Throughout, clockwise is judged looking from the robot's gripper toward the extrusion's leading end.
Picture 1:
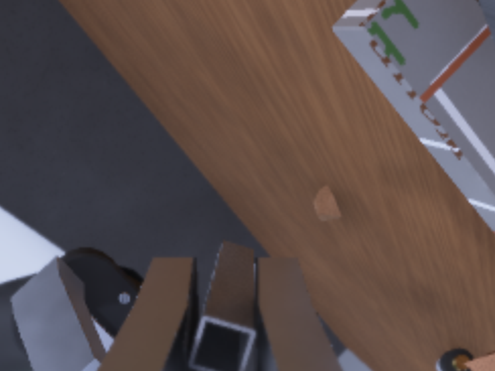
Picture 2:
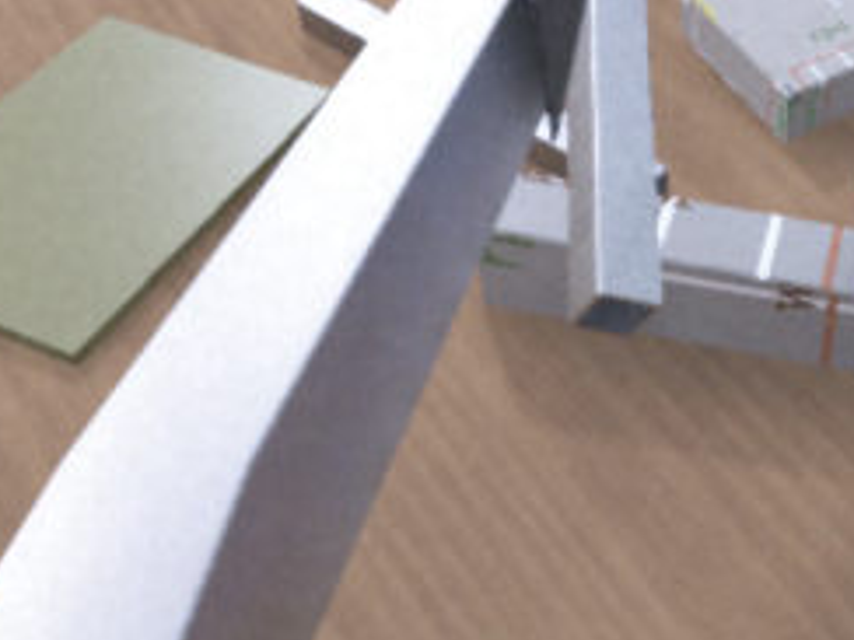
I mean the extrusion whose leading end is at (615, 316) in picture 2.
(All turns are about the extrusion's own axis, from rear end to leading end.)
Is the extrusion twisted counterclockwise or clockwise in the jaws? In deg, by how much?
Clockwise, 17°
